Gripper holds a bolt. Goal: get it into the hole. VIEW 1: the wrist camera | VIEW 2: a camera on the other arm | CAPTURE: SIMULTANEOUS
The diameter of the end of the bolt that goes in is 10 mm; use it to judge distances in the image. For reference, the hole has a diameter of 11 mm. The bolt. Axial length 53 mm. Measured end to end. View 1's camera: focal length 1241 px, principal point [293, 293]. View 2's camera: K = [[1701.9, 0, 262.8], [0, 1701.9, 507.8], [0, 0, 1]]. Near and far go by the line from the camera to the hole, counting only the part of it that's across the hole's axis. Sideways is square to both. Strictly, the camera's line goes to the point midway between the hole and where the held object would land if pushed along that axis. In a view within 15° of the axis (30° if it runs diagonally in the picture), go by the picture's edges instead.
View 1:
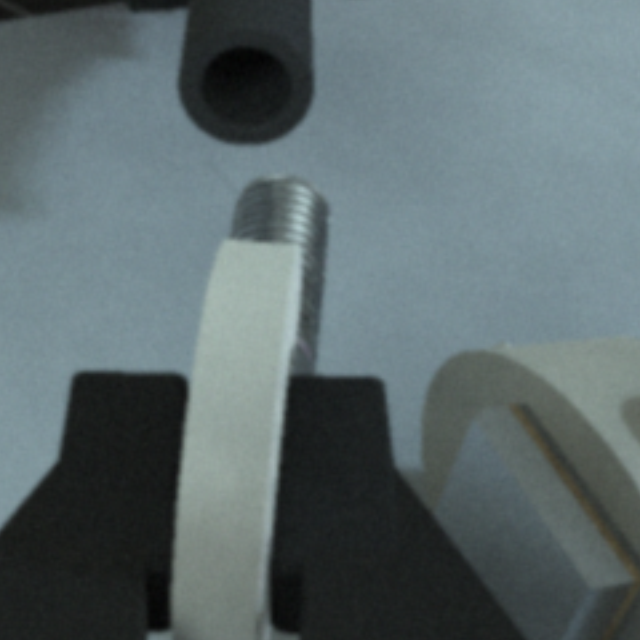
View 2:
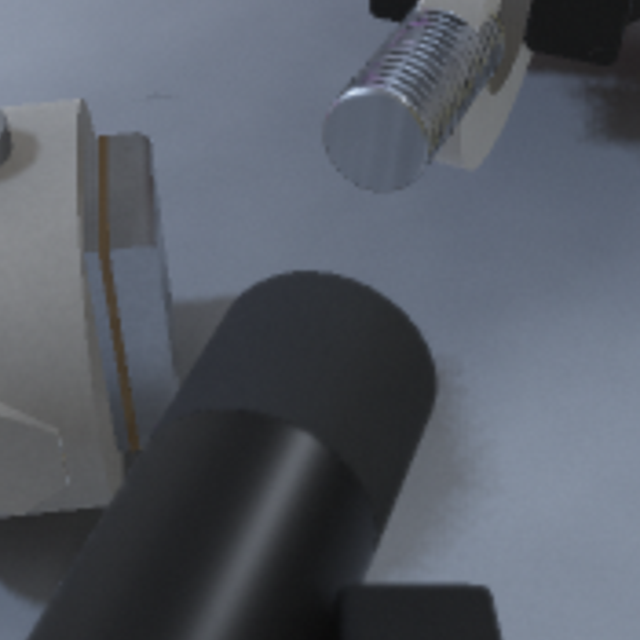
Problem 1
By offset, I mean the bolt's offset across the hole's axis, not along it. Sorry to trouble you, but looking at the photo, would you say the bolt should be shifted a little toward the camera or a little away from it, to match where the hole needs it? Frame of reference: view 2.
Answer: away
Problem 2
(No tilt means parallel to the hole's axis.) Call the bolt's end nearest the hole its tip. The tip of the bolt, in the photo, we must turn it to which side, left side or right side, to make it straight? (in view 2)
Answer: right
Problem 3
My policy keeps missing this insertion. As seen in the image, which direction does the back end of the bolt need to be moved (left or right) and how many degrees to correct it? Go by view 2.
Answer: Left, 5 degrees
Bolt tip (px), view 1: [283, 212]
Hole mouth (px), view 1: [246, 89]
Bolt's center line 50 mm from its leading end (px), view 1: [220, 611]
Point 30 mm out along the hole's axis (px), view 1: [238, 232]
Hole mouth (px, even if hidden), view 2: [326, 368]
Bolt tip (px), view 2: [374, 142]
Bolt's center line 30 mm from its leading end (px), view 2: [474, 13]
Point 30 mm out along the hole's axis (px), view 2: [419, 182]
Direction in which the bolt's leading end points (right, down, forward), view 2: [-0.38, 0.58, -0.72]
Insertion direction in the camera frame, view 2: [-0.30, 0.60, -0.75]
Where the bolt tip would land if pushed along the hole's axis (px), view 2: [271, 322]
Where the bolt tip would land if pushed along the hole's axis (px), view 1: [283, 70]
